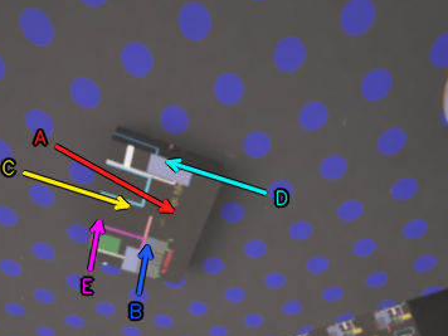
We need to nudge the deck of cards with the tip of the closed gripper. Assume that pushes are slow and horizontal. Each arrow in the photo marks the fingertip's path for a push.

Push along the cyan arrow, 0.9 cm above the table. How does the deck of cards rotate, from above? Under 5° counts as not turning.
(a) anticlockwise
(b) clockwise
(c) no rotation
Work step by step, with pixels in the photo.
The push goes from (264, 192) to (168, 162).
In the photo, it goes mostly left.
The center of mass is at (152, 214).
The push's line passes above the center of mass.
Pushing left, above the center of mass, turns it counterclockwise.
Answer: a
